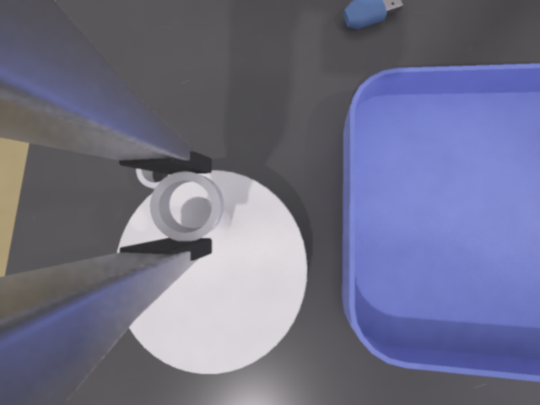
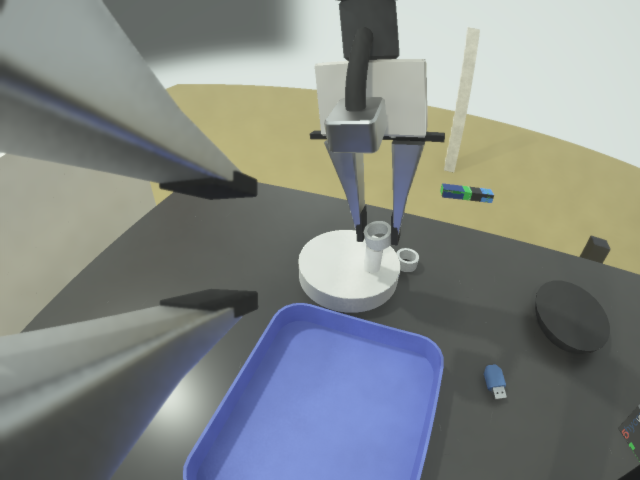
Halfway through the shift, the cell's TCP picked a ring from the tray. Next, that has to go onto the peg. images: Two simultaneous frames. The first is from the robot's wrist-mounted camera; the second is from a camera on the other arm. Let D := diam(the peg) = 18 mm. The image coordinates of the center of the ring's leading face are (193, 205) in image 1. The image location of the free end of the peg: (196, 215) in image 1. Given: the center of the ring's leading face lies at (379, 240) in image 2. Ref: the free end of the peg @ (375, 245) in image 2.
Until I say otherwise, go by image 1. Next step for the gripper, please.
Swing the ring's tail end 7.7° toward the top of the picture and 12.8° away from the viewer, pivoting on its leading end. Move the ring 3.8 mm toward the bottom of the picture. Then push it straight on.
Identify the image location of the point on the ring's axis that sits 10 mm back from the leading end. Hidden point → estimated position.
(187, 206)
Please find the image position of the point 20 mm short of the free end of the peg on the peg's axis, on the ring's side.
(177, 209)
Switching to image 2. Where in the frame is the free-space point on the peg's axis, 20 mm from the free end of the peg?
(377, 229)
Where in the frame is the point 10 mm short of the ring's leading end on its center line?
(378, 233)
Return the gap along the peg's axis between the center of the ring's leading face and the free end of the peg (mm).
8.3
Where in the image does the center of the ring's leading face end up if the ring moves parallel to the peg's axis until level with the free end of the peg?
(378, 247)
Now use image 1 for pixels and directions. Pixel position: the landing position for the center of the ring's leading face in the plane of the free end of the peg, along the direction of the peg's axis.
(199, 207)
